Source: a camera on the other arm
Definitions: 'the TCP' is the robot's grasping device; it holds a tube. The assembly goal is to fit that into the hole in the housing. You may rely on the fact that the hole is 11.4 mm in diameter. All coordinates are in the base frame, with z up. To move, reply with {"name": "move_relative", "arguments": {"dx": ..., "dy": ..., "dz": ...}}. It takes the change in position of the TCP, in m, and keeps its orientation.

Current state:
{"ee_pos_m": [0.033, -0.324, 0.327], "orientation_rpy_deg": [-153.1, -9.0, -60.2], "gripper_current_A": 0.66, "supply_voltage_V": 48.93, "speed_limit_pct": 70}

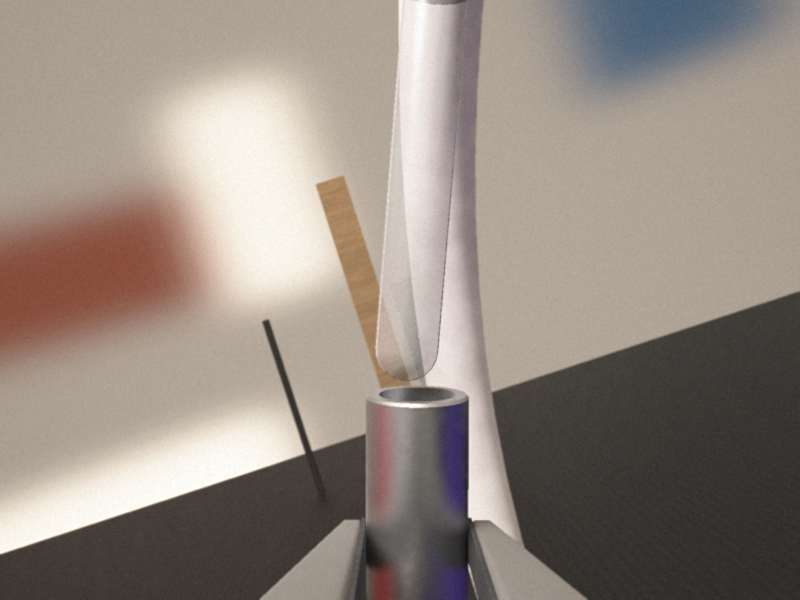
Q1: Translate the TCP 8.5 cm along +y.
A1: {"name": "move_relative", "arguments": {"dx": 0.000, "dy": 0.085, "dz": 0.000}}

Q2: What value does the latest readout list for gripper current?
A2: 0.66 A
